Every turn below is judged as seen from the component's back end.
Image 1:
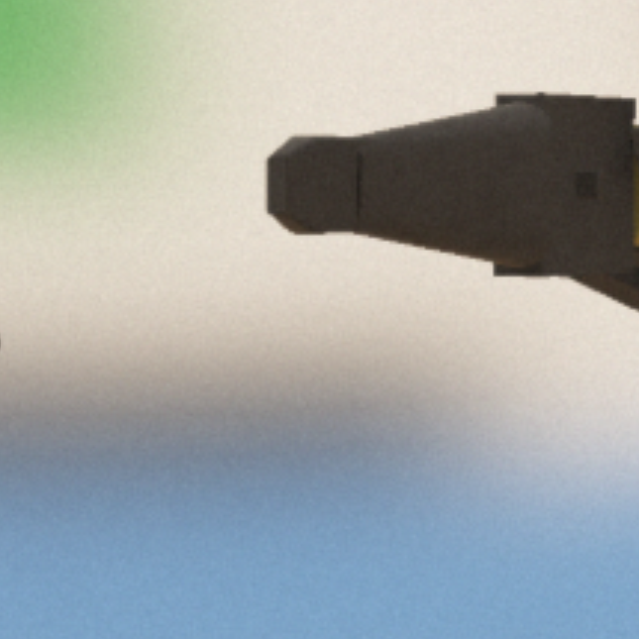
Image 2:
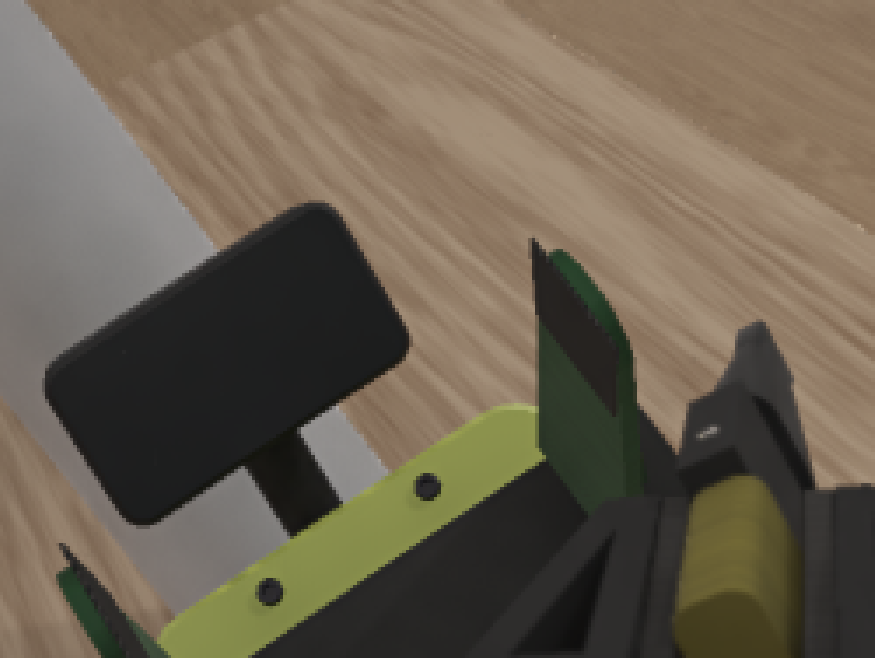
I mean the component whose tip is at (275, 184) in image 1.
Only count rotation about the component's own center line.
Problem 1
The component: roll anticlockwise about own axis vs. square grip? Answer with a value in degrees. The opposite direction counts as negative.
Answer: 22
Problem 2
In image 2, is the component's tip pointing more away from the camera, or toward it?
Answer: Away
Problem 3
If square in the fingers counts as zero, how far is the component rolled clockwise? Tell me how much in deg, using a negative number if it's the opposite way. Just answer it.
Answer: -22
